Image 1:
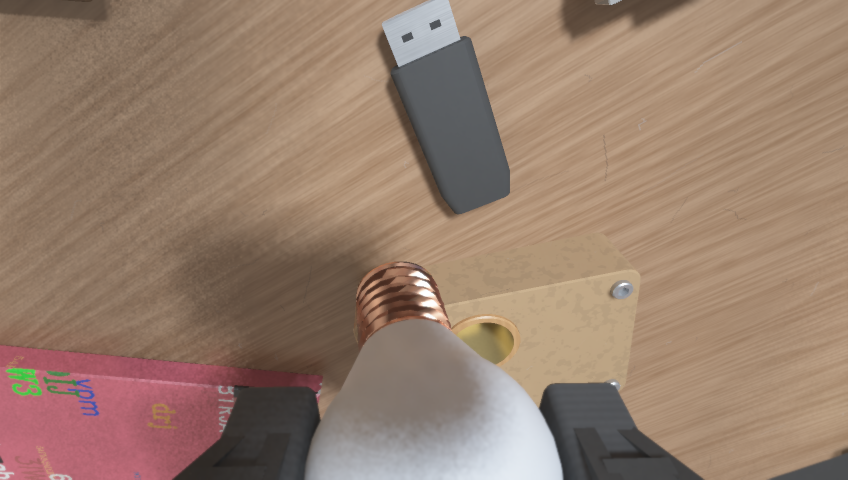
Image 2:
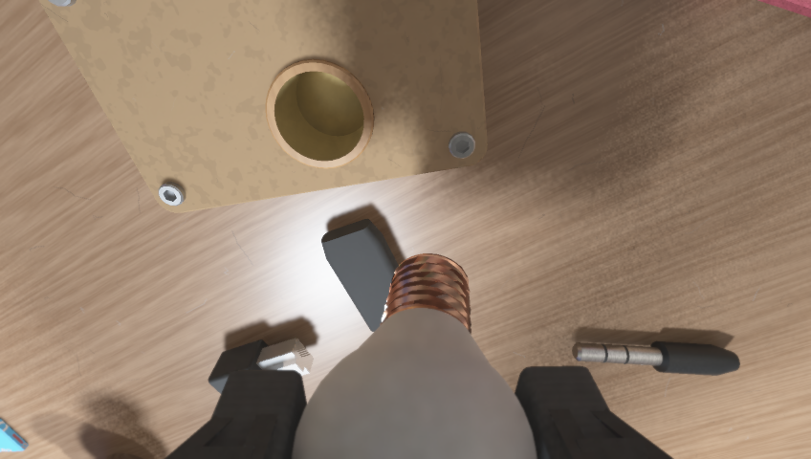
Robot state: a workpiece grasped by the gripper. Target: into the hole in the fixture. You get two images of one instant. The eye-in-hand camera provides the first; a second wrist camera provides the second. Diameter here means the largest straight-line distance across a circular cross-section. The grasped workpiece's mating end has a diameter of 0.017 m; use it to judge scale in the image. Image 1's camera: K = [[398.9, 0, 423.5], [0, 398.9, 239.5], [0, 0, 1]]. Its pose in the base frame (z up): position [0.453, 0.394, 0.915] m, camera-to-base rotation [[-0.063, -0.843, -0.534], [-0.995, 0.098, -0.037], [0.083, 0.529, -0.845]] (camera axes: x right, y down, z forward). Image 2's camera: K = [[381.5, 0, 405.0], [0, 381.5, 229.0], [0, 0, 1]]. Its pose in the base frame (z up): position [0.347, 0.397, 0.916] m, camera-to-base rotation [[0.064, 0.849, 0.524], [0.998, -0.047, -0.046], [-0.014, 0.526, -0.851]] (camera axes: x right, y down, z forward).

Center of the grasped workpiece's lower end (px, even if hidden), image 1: [396, 292]
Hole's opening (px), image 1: [482, 346]
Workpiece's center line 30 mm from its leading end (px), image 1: [423, 427]
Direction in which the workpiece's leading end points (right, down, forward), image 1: [-0.18, -0.53, 0.83]
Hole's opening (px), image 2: [319, 118]
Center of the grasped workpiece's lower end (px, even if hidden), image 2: [430, 283]
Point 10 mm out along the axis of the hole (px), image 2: [308, 134]
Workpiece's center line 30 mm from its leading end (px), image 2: [417, 410]
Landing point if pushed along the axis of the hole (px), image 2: [427, 248]
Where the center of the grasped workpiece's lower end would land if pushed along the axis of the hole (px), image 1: [395, 256]
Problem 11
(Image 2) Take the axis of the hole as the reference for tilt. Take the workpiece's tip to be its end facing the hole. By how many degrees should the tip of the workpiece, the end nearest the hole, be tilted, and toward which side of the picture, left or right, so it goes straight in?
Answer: 5.8° to the left
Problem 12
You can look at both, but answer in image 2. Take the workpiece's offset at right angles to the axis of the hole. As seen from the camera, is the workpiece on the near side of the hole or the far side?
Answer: far
